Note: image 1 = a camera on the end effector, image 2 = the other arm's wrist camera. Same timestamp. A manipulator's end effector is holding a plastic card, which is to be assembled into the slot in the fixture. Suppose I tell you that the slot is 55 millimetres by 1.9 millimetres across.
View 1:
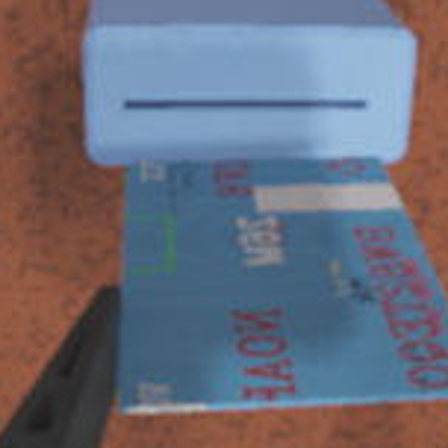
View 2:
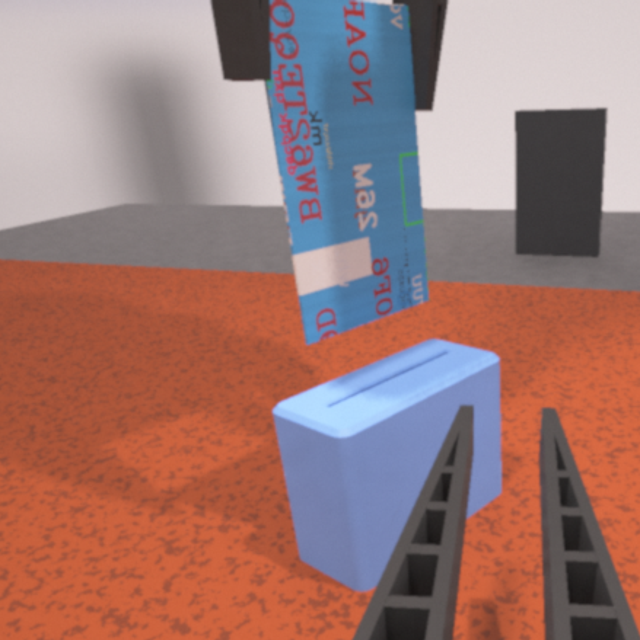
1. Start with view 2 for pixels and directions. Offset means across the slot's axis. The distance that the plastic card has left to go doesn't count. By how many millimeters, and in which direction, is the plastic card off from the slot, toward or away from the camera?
4.6 mm away from the camera
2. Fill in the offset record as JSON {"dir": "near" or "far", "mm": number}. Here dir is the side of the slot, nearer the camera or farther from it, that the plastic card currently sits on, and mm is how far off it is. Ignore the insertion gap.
{"dir": "far", "mm": 4.6}
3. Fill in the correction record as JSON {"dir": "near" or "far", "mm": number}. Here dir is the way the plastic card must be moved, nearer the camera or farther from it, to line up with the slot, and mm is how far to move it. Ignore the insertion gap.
{"dir": "near", "mm": 4.6}
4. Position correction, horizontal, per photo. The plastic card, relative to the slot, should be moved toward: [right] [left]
Right
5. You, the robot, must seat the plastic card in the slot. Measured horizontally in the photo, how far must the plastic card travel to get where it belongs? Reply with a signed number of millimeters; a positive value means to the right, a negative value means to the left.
+4.6 mm
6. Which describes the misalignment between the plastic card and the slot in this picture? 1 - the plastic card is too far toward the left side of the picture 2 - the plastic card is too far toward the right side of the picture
1
